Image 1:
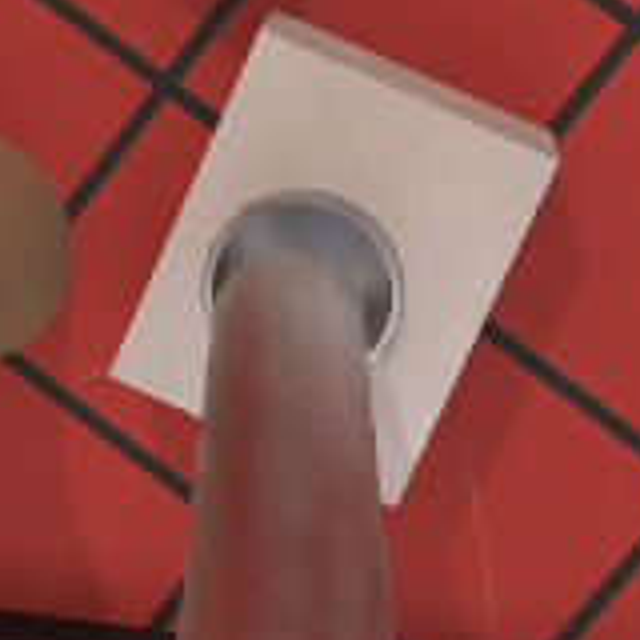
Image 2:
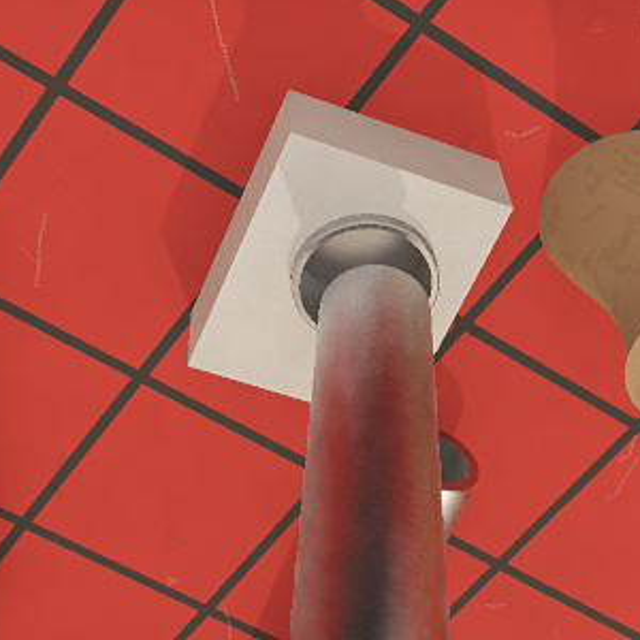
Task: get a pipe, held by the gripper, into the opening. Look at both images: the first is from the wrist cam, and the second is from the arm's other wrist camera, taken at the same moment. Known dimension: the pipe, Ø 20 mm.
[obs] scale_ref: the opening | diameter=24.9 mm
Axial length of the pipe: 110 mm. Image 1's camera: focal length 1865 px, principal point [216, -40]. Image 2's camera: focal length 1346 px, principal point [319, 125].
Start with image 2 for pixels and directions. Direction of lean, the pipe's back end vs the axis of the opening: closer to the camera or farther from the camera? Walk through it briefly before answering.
Tip at [375, 314]
50 mm back along its center line: [372, 491]
If it were straight, that would be at [401, 512]
The difference has a component of 23.3 px closer to the camera
At about 5.24 px/mm, that's 23.3 / 5.24 = 4.4 mm
Its back end leans asin(4.4 / 50) = 5° that way, so its tip points farther from the camera
Answer: closer
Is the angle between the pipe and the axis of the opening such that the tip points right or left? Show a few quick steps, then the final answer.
Tip at [375, 314]
50 mm back along its center line: [372, 491]
If it were straight, that would be at [401, 512]
The difference has a component of 26.5 px left
At about 6.89 px/mm, that's 26.5 / 6.89 = 3.8 mm
Its back end leans asin(3.8 / 50) = 4° that way, so its tip points right
Answer: right
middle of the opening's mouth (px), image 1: [301, 294]
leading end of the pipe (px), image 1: [287, 322]
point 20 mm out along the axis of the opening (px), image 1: [288, 342]
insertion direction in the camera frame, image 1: [0.13, -0.13, 0.98]
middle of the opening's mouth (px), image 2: [365, 286]
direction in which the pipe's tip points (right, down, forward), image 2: [0.05, -0.38, 0.92]
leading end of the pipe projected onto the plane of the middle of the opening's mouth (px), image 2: [370, 282]
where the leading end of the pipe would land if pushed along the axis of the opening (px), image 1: [294, 298]
